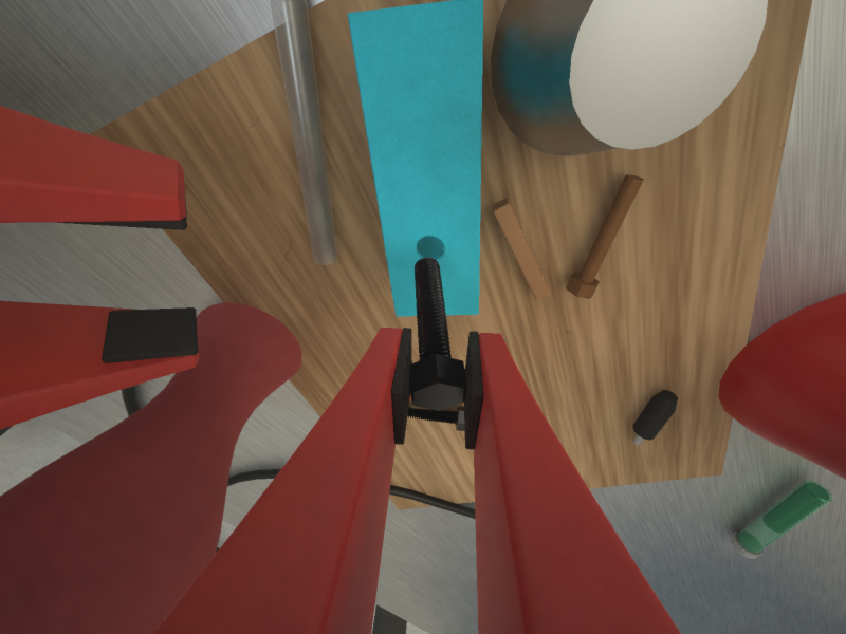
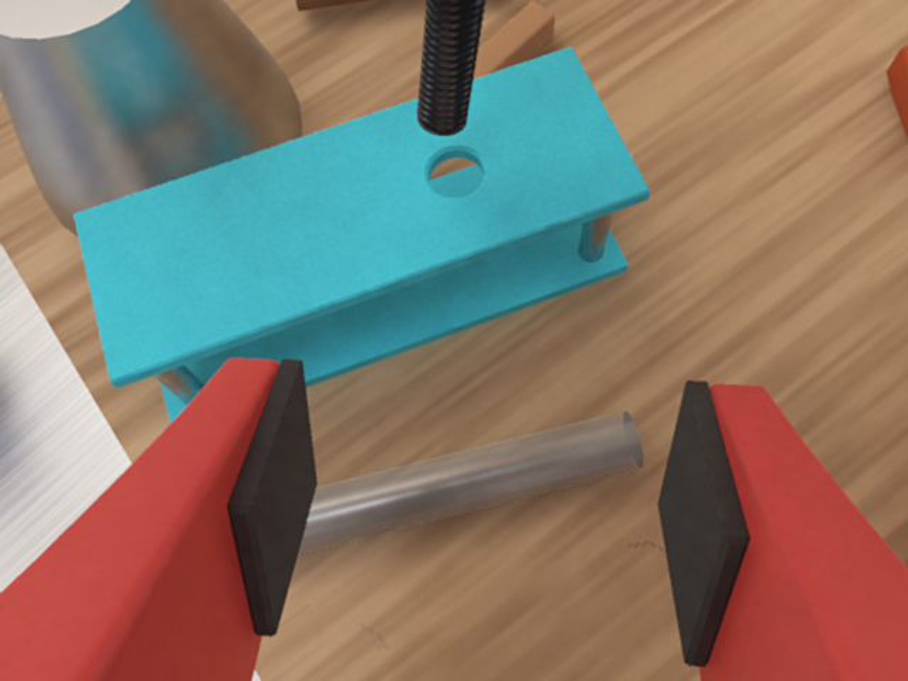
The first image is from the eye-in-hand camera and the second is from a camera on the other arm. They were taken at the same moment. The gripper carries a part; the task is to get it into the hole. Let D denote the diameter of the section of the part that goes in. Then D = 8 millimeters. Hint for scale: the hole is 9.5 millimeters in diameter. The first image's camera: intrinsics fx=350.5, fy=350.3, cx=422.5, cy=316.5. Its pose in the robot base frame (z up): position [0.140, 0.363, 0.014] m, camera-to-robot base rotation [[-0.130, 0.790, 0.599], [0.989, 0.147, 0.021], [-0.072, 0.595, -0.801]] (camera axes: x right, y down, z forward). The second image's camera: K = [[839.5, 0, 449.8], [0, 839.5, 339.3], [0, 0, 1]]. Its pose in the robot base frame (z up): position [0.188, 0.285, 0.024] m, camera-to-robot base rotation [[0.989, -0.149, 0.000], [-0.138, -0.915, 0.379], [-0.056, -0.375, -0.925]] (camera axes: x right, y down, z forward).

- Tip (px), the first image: (426, 266)
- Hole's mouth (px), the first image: (429, 249)
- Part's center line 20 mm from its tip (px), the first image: (431, 314)
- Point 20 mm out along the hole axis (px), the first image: (425, 279)
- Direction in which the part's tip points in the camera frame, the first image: [-0.05, -0.74, 0.67]
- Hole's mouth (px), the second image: (456, 171)
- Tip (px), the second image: (441, 119)
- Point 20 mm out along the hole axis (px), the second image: (449, 95)
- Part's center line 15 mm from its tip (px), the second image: (451, 37)
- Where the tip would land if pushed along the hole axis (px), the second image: (447, 174)
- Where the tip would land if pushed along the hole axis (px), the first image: (429, 245)

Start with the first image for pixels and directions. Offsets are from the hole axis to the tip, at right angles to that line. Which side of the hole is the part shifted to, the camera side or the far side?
The camera side, 1.5 mm.

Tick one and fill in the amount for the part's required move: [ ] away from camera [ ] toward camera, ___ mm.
Away from camera, 1.5 mm

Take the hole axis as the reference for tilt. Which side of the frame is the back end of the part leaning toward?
Right

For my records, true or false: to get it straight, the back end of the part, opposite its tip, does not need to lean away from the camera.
True

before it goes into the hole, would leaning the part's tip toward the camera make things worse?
yes

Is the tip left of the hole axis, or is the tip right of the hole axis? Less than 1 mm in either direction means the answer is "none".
none
